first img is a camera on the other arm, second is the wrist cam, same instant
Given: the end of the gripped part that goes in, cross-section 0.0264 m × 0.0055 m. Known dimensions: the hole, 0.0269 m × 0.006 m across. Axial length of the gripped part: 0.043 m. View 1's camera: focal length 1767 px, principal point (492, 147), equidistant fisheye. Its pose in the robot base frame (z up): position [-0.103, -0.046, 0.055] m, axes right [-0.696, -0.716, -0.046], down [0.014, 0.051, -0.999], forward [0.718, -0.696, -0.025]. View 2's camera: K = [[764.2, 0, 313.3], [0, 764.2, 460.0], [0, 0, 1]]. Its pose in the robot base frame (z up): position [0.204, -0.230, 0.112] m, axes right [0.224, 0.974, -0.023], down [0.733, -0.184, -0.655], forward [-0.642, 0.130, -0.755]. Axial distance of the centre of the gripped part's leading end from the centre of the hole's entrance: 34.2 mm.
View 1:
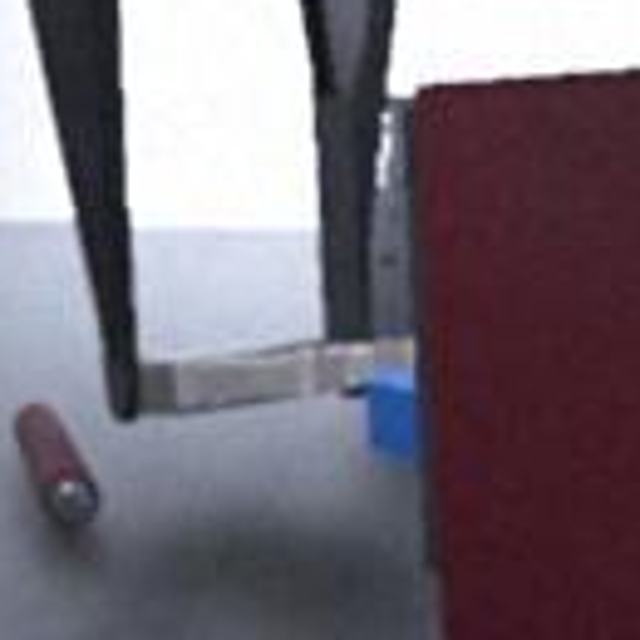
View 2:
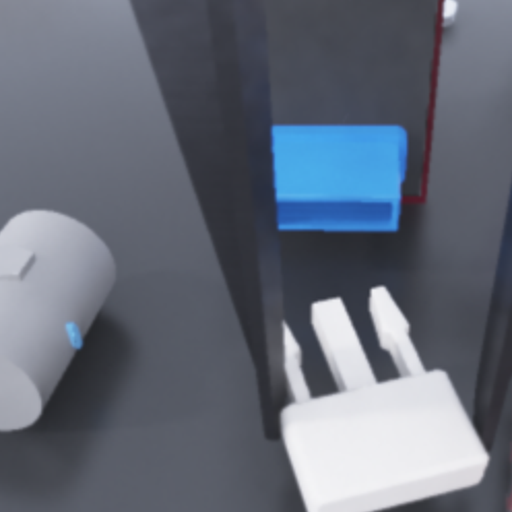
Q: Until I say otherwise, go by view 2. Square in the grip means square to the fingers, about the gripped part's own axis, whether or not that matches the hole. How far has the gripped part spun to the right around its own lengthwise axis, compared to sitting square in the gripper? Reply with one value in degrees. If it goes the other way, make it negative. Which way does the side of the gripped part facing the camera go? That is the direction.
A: 2
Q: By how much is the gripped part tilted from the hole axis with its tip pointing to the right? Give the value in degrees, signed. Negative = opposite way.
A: -20
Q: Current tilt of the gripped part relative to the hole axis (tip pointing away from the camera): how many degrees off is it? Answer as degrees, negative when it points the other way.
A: -6
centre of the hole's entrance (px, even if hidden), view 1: (475, 398)
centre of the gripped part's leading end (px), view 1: (363, 367)
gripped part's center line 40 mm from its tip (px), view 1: (193, 380)
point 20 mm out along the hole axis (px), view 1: (406, 379)
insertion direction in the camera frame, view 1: [0.47, 0.00, -0.88]
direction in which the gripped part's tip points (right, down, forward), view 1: [0.72, -0.14, -0.68]
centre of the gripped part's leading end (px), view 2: (325, 309)
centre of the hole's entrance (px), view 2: (332, 213)
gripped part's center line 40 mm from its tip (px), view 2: (394, 477)
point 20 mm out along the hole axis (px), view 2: (328, 266)
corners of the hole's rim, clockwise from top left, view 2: (271, 200), (393, 202), (391, 226), (272, 225)
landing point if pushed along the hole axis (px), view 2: (332, 213)
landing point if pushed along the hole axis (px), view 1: (474, 398)
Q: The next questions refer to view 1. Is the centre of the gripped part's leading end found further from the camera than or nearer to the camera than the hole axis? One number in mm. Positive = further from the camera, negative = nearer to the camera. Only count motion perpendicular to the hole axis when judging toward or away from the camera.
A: -0.2
